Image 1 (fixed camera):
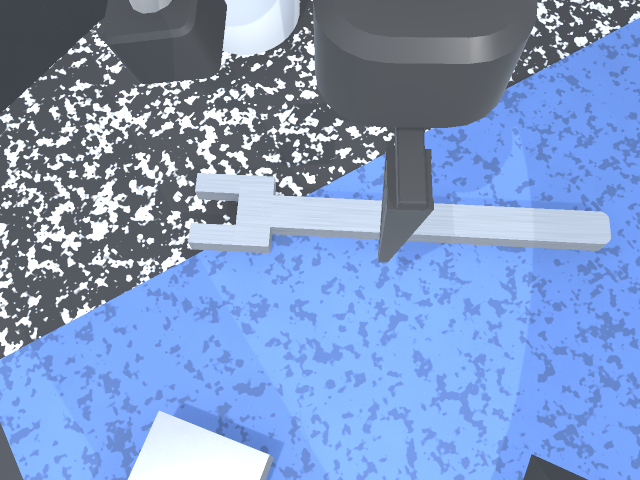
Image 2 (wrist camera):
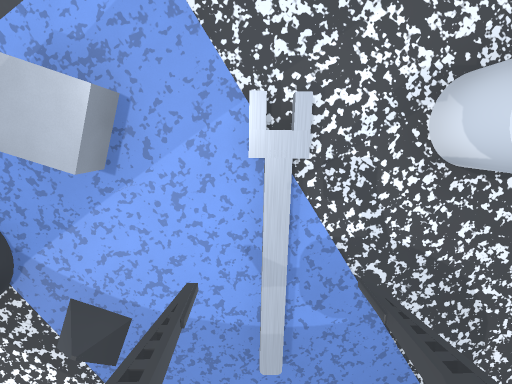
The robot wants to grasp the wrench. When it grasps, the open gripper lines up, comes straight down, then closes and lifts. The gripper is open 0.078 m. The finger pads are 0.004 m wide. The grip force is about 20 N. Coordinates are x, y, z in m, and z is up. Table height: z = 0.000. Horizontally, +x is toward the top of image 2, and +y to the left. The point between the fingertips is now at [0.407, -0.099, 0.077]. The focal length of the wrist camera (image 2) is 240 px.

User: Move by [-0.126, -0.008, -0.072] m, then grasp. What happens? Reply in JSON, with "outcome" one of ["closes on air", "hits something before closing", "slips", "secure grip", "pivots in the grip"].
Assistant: {"outcome": "pivots in the grip"}

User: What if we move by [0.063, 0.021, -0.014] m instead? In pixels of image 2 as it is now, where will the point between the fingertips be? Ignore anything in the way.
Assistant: [235, 152]

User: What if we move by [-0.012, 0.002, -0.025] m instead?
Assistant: [269, 278]
